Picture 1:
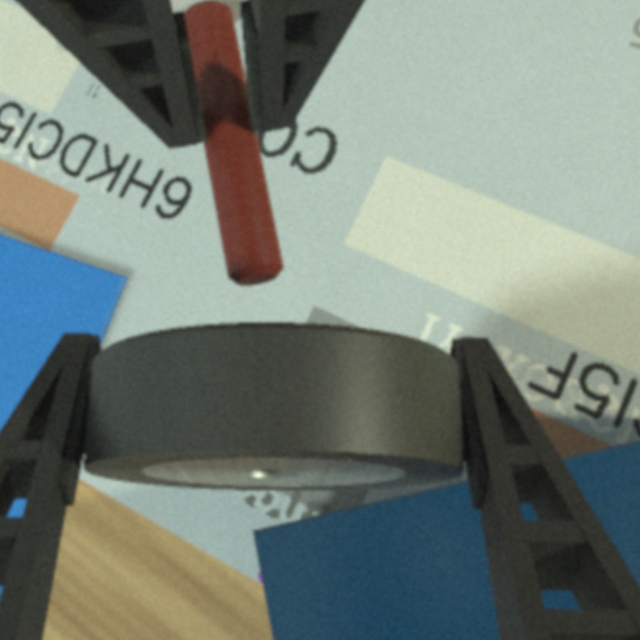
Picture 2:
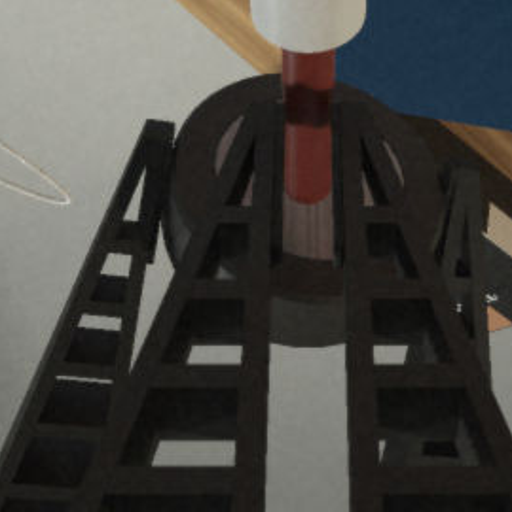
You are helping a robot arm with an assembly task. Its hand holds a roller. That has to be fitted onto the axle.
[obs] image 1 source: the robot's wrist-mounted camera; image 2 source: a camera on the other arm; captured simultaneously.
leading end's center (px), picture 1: (275, 364)
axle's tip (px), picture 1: (257, 280)
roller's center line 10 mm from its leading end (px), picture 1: (274, 456)
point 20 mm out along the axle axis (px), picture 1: (294, 469)
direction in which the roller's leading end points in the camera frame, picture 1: [0.01, -0.92, 0.39]
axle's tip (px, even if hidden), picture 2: (307, 188)
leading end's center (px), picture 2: (311, 173)
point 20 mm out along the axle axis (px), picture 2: (307, 266)
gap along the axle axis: 8.0 mm
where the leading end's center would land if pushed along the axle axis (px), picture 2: (311, 139)
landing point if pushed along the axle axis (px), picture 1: (262, 295)

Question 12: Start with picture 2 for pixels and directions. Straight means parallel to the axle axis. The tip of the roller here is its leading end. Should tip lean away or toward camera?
toward

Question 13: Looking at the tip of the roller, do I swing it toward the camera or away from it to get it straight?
Toward

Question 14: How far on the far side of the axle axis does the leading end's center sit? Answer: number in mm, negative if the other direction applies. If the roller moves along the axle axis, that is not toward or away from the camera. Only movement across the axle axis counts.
+7.9

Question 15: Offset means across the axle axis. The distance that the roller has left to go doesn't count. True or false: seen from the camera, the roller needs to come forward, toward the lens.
True

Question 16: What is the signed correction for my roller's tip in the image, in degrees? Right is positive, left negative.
-12°

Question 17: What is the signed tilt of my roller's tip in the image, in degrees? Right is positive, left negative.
12°

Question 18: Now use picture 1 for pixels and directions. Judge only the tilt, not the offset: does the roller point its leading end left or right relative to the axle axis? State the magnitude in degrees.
right, 12°
